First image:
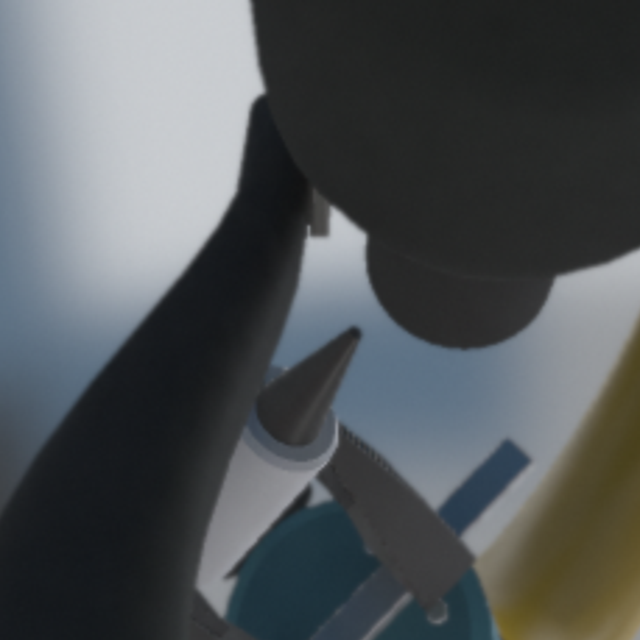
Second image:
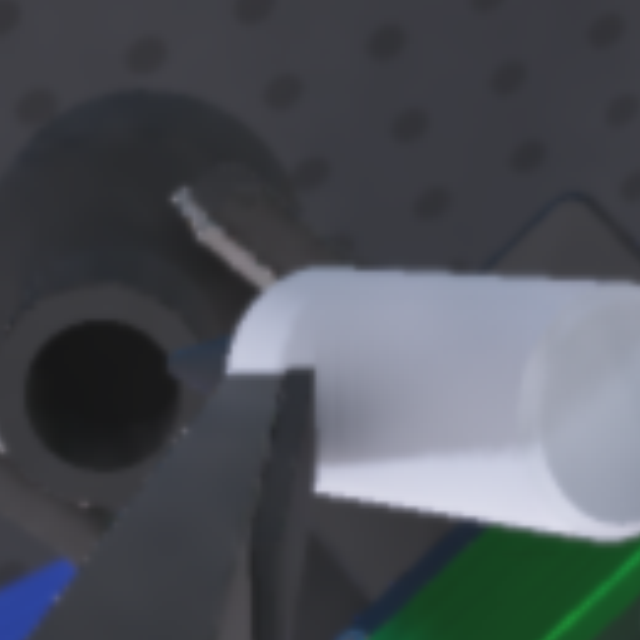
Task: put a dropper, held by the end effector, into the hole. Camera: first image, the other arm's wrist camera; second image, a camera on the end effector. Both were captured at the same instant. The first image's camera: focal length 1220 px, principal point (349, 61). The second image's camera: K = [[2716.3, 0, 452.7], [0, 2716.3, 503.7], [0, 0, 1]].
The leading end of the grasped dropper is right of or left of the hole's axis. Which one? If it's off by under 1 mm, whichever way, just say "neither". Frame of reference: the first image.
Left
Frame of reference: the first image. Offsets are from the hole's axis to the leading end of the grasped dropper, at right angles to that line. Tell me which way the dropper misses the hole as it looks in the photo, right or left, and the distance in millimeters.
Left, 11 millimeters
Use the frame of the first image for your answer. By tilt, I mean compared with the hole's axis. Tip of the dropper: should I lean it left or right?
Left.
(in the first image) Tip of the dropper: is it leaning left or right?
Right.
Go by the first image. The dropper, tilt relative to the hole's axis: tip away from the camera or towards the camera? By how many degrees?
Away, 24°
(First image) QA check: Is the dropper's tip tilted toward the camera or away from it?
The tip is tilted 24° away from the camera.
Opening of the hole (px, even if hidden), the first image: (459, 258)
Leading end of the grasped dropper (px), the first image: (355, 332)
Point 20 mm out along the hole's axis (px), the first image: (447, 317)
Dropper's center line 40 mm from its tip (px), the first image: (230, 483)
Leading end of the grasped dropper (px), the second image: (177, 363)
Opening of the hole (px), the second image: (102, 396)
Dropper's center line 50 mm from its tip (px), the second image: (561, 405)
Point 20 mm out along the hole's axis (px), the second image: (87, 444)
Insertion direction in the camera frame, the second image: [-0.06, -0.24, 0.97]
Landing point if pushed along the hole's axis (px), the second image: (188, 307)
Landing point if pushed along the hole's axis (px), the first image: (356, 255)
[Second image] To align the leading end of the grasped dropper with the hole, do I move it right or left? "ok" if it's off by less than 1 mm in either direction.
Left
